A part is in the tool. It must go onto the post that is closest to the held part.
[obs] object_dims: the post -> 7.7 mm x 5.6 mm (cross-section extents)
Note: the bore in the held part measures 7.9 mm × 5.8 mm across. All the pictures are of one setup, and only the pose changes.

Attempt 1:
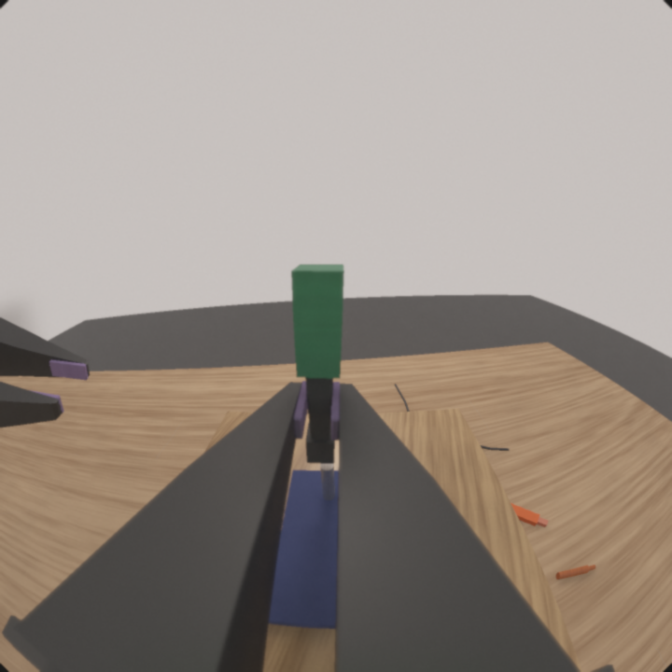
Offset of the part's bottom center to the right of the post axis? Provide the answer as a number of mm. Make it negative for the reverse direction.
-2
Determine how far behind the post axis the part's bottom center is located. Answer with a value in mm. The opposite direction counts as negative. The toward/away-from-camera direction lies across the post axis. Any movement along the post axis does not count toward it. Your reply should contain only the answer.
0
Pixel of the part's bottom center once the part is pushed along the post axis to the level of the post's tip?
(322, 463)
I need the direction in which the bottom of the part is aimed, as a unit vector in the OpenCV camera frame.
[-0.01, 0.94, 0.34]

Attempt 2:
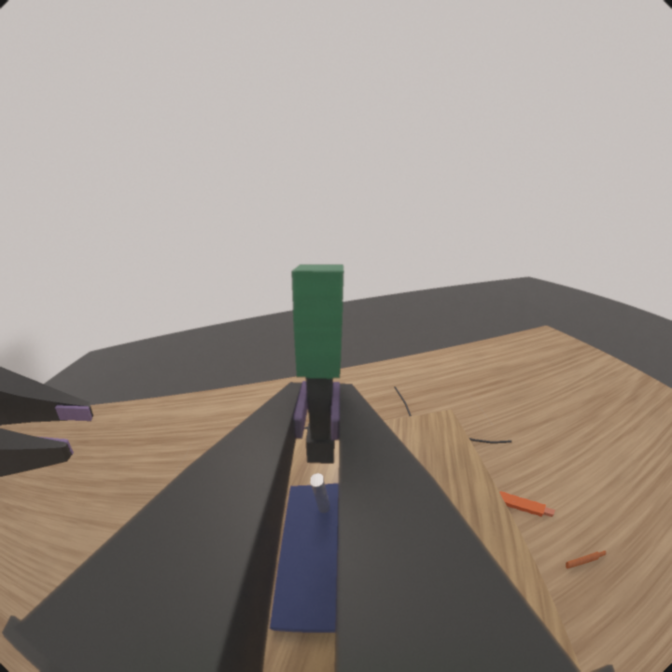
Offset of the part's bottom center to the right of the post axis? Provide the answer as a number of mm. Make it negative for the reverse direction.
+5
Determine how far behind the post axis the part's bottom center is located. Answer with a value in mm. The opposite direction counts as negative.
-2
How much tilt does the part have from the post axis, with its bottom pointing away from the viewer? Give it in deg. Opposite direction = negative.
+2.4
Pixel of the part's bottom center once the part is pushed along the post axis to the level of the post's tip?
(327, 479)
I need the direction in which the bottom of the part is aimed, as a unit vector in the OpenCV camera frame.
[-0.01, 0.94, 0.34]

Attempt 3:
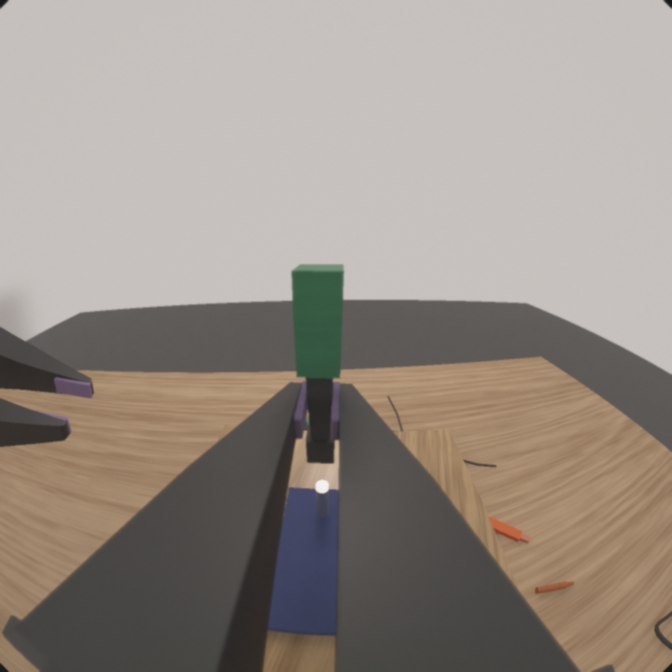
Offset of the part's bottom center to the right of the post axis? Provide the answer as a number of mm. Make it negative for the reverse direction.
0
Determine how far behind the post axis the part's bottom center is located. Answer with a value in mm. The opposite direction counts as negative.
0
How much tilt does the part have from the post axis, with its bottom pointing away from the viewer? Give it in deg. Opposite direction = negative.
0.0
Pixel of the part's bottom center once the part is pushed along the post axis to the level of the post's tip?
(322, 486)
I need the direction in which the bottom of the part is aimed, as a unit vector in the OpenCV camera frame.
[-0.01, 0.94, 0.34]
